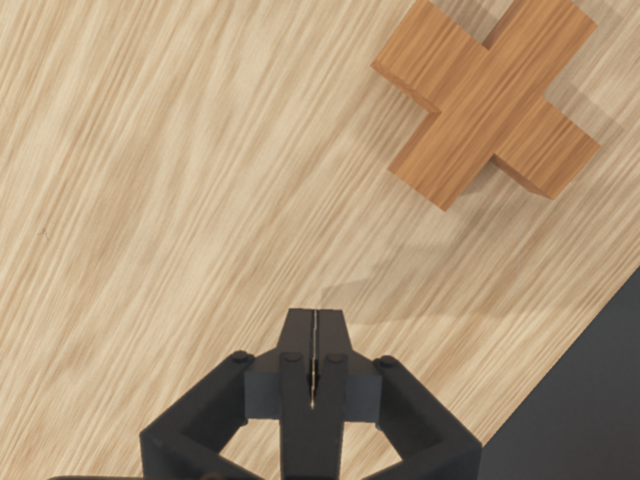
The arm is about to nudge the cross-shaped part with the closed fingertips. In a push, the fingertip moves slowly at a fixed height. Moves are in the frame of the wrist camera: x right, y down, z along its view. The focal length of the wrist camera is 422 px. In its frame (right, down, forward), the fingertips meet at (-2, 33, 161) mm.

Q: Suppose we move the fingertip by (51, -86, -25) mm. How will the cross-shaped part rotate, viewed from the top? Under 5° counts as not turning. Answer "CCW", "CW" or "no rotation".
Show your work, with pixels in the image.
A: The push goes from (315, 327) to (470, 75).
In the image, it goes mostly up.
The center of mass is at (481, 104). Projected to the push's height, it's at (486, 104).
The push's line passes left of the center of mass.
Pushing up, left of the center of mass, turns it clockwise.
Answer: CW

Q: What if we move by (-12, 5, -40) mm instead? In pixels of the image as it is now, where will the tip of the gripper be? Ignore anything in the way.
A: (270, 374)
